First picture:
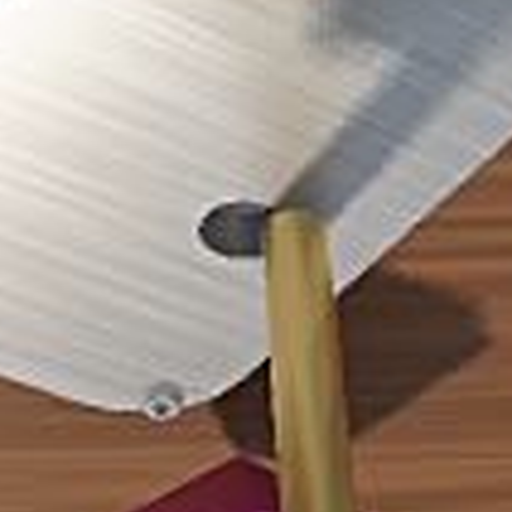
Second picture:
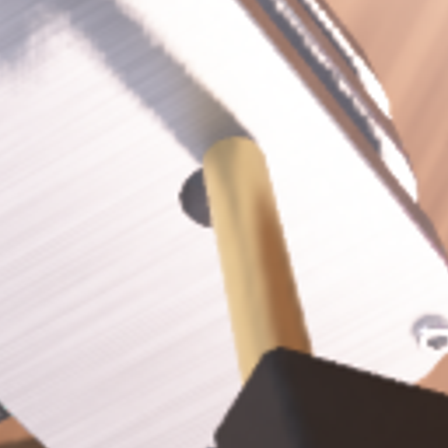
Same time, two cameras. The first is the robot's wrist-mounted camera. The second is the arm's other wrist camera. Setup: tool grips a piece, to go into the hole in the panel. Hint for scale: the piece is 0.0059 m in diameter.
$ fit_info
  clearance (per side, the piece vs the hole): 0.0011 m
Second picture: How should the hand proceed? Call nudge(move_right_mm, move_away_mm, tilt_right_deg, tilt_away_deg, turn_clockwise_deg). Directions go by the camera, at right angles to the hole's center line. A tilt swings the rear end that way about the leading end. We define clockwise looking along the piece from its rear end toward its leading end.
nudge(-1.8, 4.2, 1, 4, 0)

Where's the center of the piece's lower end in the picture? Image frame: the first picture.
(293, 226)

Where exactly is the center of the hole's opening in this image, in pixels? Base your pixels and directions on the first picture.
(243, 230)

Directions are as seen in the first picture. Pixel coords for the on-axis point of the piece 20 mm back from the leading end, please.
(309, 403)

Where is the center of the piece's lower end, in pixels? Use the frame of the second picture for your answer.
(233, 159)

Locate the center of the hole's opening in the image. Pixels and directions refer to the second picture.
(222, 195)

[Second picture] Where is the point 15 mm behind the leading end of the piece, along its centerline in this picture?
(257, 271)

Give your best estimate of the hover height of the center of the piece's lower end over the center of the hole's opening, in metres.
0.000 m

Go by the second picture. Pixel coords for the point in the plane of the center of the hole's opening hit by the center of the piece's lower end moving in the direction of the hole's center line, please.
(233, 157)

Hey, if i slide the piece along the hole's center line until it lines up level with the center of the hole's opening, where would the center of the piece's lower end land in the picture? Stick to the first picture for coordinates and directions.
(293, 224)
